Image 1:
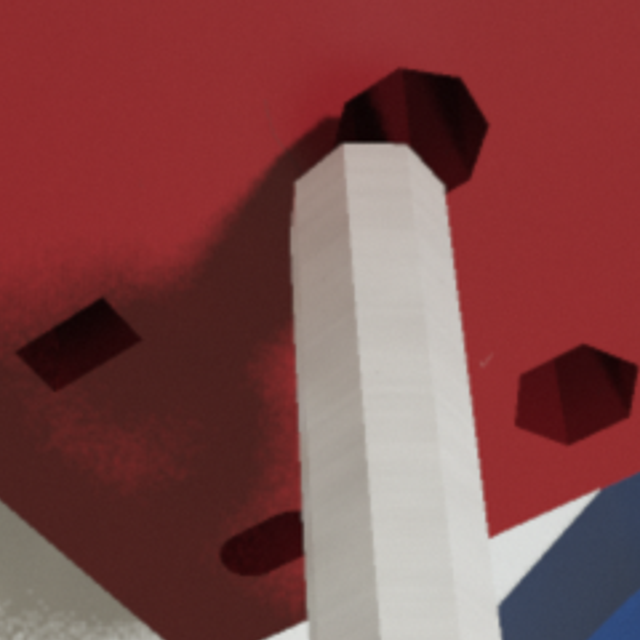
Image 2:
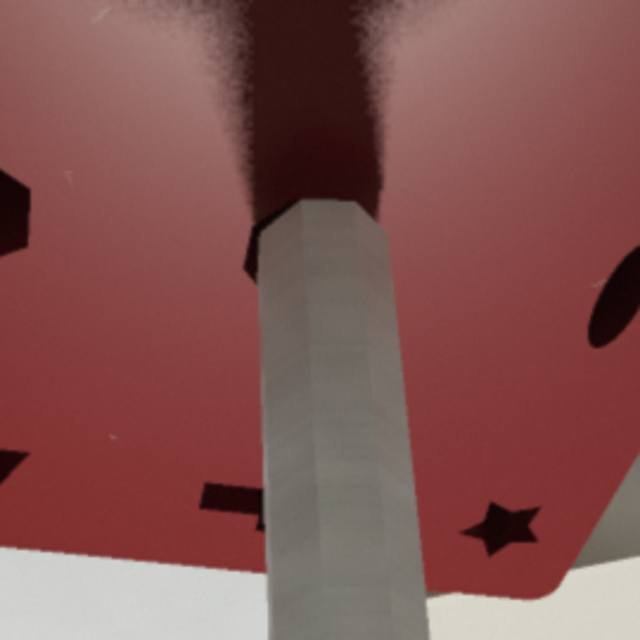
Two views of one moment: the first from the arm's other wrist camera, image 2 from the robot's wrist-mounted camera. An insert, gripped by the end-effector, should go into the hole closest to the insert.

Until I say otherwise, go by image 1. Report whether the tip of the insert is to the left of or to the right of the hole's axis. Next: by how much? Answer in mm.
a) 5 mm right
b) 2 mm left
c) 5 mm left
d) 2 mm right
c
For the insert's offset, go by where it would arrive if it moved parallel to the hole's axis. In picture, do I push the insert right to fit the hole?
Yes
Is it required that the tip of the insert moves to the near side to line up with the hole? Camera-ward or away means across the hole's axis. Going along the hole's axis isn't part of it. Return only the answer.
Yes
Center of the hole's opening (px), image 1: (408,142)
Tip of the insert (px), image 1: (365,211)
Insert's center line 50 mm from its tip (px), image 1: (399,609)
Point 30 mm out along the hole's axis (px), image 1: (432,353)
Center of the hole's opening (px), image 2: (306,255)
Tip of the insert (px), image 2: (321,256)
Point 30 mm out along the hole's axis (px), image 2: (317,439)
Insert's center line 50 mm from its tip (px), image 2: (345,605)
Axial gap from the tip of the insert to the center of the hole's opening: 7 mm
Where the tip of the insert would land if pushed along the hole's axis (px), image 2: (319,218)
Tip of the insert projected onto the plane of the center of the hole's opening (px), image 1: (362,168)
